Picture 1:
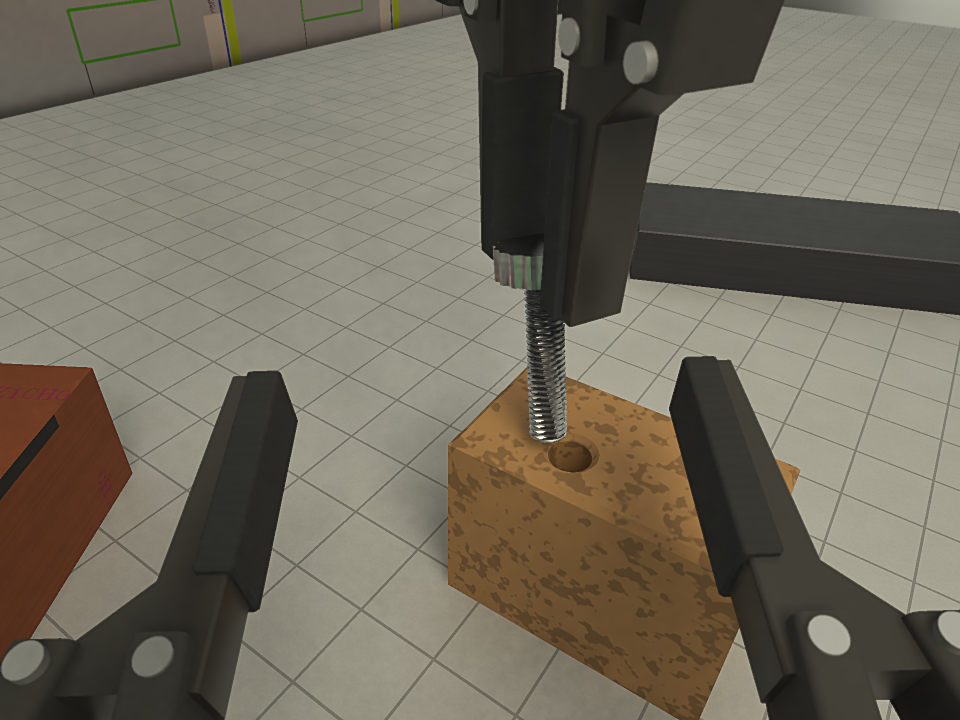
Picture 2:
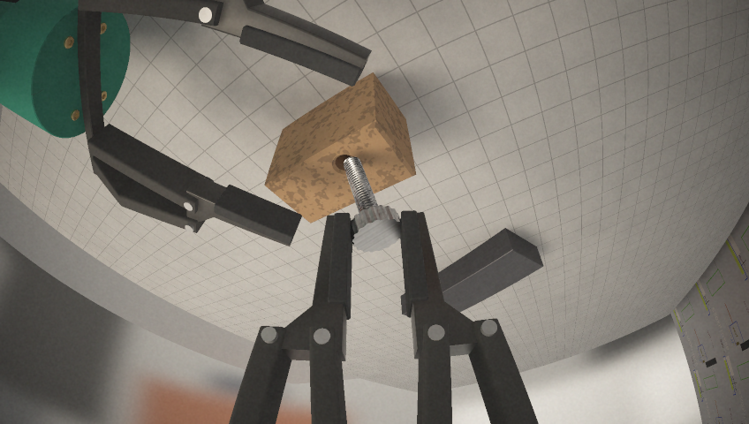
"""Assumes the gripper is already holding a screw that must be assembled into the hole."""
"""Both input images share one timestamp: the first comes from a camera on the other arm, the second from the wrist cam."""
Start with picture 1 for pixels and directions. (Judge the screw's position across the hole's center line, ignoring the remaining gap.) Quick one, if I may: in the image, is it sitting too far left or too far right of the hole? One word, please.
left
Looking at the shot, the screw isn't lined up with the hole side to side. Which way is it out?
Left
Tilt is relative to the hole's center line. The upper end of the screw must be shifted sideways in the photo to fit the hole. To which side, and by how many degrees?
Right, 7.6°
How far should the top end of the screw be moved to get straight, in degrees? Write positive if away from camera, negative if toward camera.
-12.7°
